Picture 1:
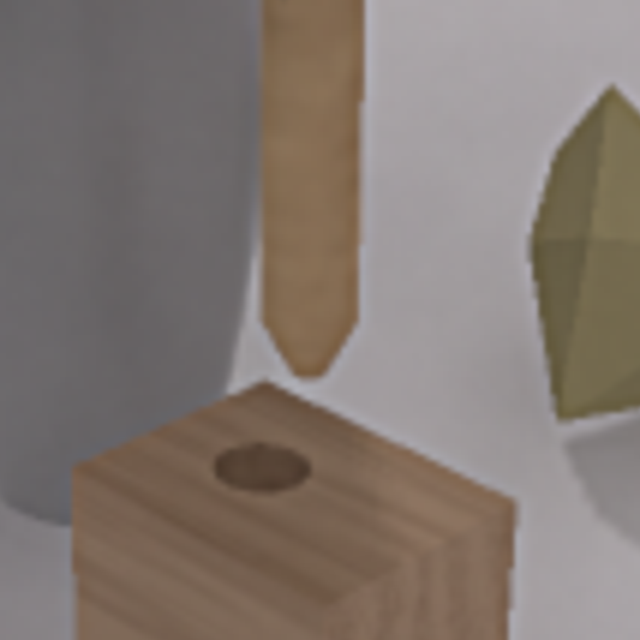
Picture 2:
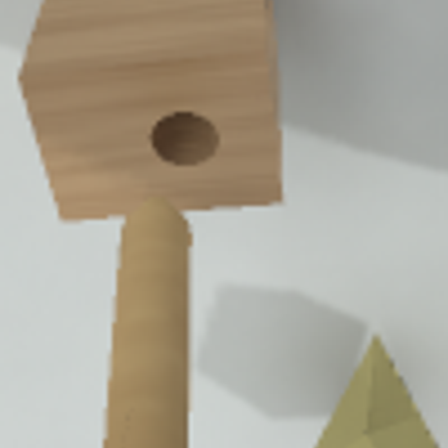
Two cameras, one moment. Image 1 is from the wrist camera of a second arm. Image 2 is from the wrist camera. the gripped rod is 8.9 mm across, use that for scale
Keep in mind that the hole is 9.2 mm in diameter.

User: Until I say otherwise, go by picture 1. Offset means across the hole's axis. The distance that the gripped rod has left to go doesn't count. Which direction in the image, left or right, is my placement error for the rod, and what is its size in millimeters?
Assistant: Right, 4.1 mm

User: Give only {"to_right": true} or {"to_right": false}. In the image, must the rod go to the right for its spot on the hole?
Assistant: {"to_right": false}
